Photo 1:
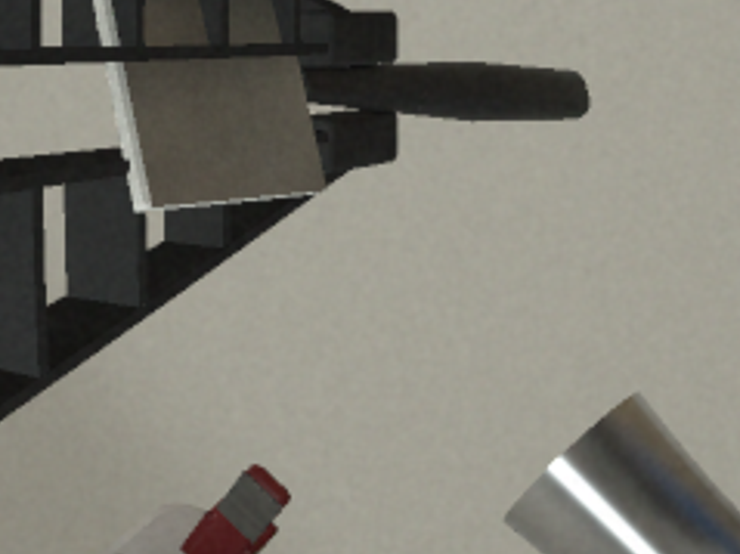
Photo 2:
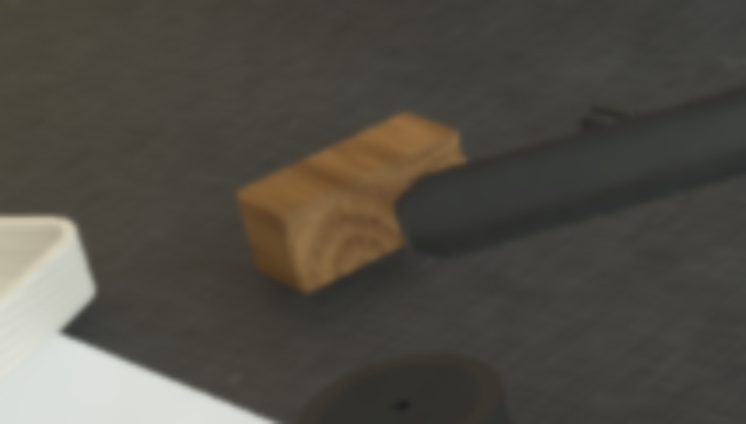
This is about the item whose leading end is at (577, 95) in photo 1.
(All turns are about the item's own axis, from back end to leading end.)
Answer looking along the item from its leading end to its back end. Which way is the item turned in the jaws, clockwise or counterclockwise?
Clockwise

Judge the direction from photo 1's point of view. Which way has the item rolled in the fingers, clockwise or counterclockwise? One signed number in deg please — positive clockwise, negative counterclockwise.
-16.3

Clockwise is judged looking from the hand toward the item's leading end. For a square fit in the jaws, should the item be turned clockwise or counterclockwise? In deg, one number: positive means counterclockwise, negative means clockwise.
-16.3

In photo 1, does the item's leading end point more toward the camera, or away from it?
Away

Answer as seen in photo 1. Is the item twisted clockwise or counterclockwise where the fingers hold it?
Counterclockwise
